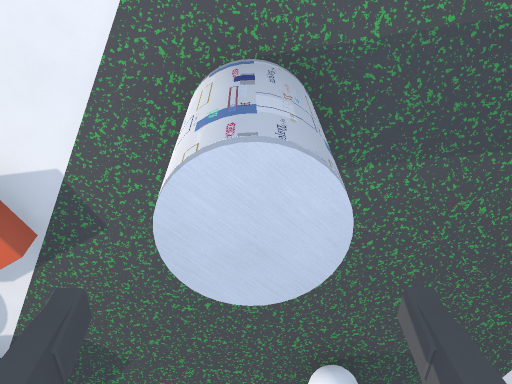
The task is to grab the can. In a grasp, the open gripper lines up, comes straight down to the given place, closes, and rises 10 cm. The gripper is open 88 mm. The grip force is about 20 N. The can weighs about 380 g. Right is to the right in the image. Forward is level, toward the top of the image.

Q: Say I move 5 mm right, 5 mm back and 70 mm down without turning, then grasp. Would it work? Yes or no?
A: Yes

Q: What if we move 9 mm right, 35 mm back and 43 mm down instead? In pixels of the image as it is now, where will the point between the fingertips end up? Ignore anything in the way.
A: (267, 288)

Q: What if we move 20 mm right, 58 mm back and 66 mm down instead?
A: (287, 288)

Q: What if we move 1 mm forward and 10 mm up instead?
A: (245, 326)
